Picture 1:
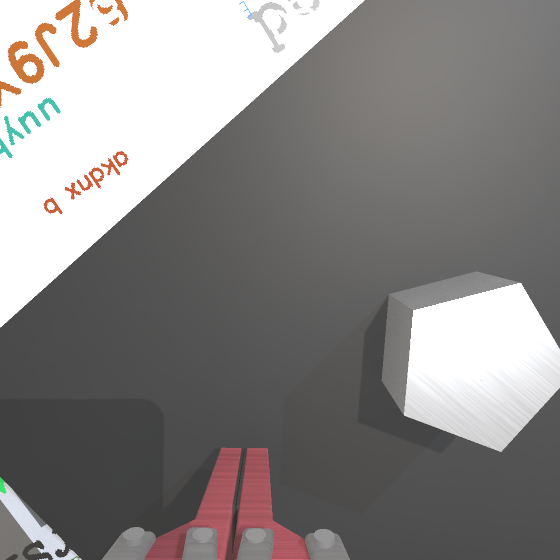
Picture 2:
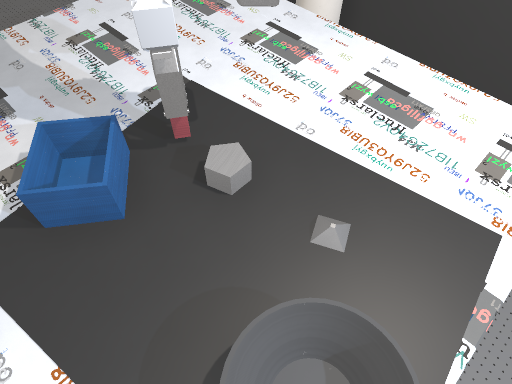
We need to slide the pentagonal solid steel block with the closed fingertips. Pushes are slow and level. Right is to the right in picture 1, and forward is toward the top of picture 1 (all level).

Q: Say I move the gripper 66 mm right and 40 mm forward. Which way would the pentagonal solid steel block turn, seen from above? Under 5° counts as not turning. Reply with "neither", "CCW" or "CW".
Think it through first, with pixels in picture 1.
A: The push goes from (244, 474) to (456, 352).
In picture 1, it goes mostly right.
The center of mass is at (462, 353). Projected to the push's height, it's at (457, 349).
The push's line passes through the center of mass.
Pushing right, through the center of mass, slides it with almost no turn.
Answer: neither

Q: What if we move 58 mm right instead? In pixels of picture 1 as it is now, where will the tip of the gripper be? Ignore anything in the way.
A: (425, 473)

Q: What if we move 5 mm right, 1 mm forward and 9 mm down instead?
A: (262, 458)

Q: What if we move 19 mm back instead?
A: (244, 528)
